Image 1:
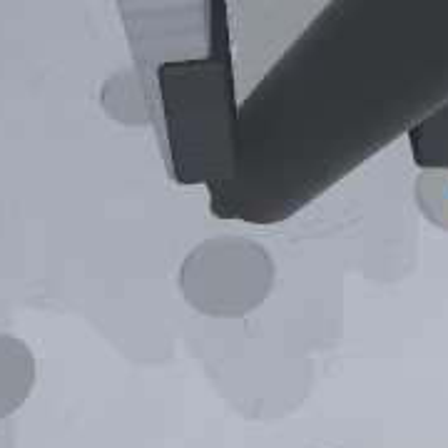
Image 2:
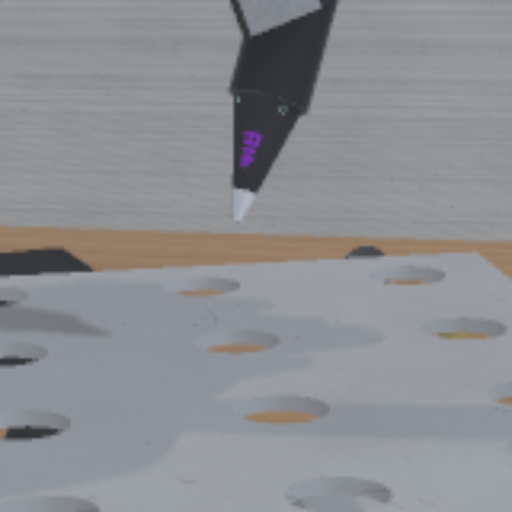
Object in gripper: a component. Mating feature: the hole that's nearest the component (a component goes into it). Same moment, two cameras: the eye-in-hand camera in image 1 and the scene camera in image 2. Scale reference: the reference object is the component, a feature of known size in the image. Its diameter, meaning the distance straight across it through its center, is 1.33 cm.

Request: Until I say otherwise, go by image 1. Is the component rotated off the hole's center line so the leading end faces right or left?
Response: Left
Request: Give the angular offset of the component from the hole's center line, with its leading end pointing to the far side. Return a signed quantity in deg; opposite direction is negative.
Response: 16
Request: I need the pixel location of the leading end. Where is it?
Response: (214, 214)
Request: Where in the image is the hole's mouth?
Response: (226, 275)
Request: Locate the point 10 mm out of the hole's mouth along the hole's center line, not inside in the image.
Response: (221, 246)
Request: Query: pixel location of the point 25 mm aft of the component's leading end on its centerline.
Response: (275, 155)
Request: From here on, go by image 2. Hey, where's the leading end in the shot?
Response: (236, 221)
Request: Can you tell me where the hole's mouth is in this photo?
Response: (237, 341)
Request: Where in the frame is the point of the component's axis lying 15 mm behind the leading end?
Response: (261, 127)
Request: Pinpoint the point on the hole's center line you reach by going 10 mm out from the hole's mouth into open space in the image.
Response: (237, 280)
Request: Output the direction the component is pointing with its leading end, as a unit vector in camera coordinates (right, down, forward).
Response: [-0.26, 0.95, 0.15]
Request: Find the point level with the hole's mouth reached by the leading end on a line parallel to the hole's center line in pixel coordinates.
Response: (236, 341)
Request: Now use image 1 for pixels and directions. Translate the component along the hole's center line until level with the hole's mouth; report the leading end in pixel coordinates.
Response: (226, 275)
